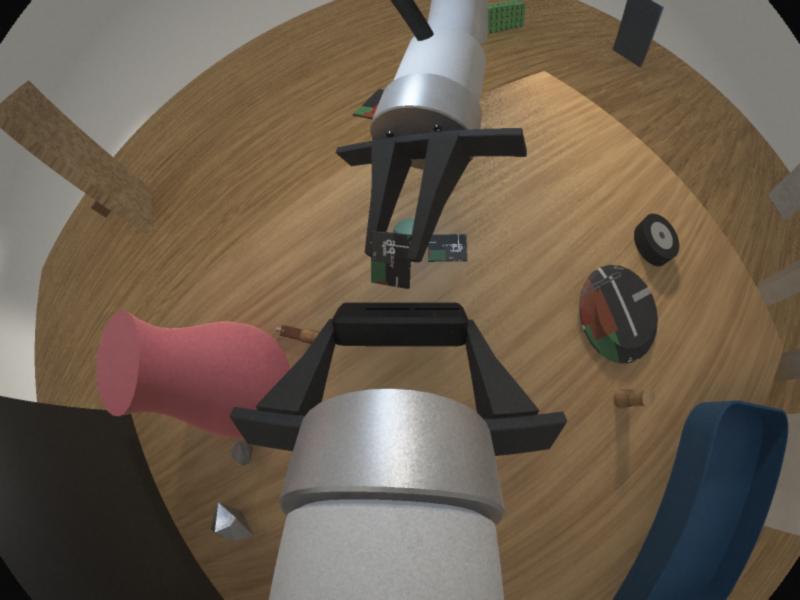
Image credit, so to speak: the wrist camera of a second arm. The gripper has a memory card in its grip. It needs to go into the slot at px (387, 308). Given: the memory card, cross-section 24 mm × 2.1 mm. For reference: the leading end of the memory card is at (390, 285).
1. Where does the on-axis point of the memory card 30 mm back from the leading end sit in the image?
(390, 236)

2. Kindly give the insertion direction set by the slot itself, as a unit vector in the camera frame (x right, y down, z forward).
[0.01, 0.93, 0.36]

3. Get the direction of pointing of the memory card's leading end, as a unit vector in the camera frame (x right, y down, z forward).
[-0.02, 0.89, 0.45]

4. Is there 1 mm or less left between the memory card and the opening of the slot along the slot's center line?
No

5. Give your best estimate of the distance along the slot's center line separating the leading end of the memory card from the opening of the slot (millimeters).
8.0 mm

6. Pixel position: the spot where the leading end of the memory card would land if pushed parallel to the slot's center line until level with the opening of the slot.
(390, 297)

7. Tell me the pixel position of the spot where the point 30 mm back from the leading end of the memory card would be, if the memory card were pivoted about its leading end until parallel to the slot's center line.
(389, 235)

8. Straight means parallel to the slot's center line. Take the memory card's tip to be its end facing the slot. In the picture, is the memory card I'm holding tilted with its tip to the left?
Yes

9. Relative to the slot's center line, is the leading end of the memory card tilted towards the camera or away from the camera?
Away

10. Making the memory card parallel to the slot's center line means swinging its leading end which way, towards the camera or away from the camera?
Towards

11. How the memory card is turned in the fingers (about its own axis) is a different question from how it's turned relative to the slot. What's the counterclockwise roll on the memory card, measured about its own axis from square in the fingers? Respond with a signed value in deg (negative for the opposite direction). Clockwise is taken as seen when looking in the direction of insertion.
11

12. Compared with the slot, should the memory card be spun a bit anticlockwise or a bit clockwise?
anticlockwise

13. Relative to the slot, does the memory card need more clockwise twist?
No.

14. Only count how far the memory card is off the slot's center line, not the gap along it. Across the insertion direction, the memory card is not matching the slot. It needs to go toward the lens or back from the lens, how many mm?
Toward the lens, 16.7 mm.

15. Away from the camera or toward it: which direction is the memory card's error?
Away from the camera.

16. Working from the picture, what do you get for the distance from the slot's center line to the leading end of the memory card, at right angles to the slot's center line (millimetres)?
16.8 mm
